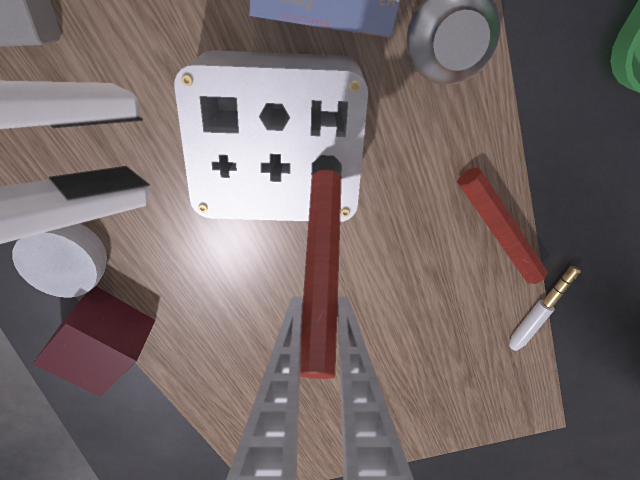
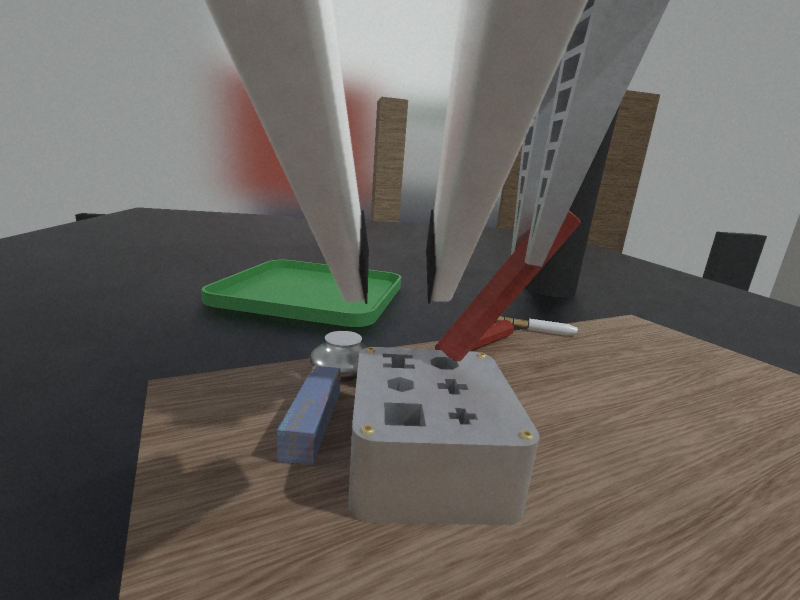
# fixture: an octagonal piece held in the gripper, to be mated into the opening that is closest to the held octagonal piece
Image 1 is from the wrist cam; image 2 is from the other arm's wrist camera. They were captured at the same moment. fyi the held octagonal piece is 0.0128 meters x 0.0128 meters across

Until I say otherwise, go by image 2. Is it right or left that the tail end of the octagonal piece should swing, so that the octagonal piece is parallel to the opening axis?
left
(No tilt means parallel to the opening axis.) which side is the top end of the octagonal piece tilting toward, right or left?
right
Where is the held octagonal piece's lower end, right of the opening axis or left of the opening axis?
right
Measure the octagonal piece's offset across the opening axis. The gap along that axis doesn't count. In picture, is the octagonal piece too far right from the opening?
Yes
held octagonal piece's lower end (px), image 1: [326, 178]
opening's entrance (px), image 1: [326, 169]
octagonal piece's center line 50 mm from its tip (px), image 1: [321, 289]
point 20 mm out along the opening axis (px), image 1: [327, 189]
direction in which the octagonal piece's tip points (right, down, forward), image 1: [0.05, -0.90, 0.43]
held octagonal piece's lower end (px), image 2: [448, 352]
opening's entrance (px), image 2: [444, 363]
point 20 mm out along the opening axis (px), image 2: [449, 324]
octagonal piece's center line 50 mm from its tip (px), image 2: [518, 270]
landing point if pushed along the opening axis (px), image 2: [447, 363]
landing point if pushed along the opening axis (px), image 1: [326, 172]
